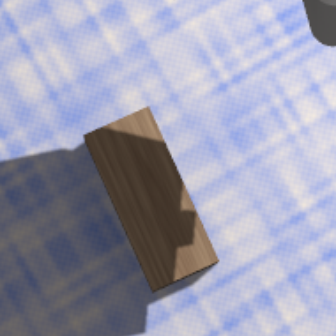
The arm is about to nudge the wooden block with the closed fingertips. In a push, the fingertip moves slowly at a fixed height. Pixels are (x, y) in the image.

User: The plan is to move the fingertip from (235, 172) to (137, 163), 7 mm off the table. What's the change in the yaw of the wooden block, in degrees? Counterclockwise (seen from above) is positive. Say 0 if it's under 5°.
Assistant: 30

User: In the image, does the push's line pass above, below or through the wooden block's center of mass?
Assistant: Above it

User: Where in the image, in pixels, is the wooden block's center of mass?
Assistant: (150, 199)

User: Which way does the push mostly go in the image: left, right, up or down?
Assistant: left
